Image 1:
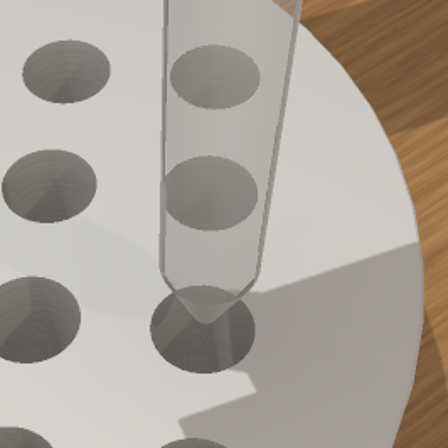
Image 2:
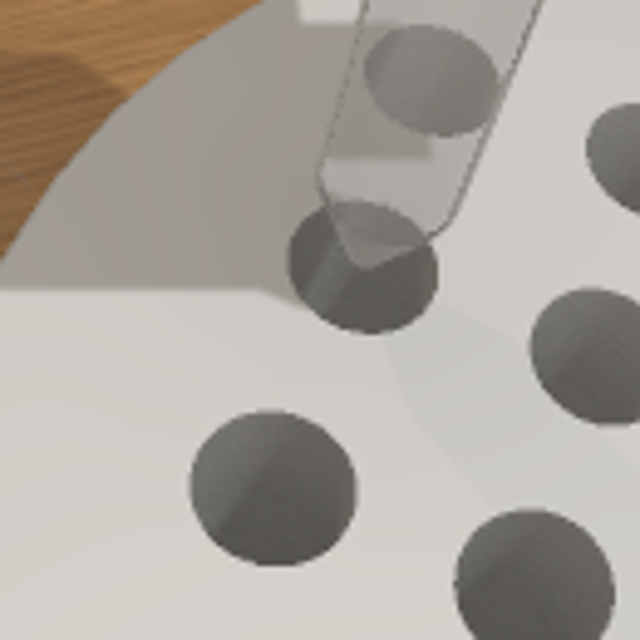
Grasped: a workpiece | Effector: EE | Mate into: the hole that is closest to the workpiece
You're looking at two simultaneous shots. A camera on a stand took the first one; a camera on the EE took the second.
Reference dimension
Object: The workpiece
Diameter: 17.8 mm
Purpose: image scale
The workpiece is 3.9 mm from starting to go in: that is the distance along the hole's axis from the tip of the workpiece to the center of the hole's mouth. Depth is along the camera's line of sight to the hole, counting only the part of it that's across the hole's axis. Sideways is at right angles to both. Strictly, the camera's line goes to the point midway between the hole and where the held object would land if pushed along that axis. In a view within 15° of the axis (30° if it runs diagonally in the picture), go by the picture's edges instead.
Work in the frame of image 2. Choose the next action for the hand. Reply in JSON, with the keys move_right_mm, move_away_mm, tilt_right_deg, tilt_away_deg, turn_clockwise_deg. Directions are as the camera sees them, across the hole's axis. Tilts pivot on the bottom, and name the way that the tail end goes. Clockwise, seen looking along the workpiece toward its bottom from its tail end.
{"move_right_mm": 0.3, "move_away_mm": 0.7, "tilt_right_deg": 0, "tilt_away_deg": 0, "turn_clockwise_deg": 0}
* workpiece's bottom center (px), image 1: [205, 313]
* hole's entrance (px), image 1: [202, 328]
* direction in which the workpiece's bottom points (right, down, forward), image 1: [0.03, 0.51, 0.86]
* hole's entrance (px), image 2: [363, 265]
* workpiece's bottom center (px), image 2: [365, 253]
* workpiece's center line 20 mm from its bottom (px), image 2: [396, 163]
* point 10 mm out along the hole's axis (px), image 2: [378, 223]
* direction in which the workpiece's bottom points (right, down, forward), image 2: [0.00, 0.60, 0.80]
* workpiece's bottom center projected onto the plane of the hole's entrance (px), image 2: [359, 269]
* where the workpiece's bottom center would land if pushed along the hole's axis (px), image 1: [204, 325]

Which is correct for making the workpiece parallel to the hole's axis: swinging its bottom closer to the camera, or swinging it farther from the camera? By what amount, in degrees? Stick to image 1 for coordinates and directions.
0.0°

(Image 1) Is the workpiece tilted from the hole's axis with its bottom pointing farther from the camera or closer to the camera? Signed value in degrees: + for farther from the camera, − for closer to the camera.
0.0
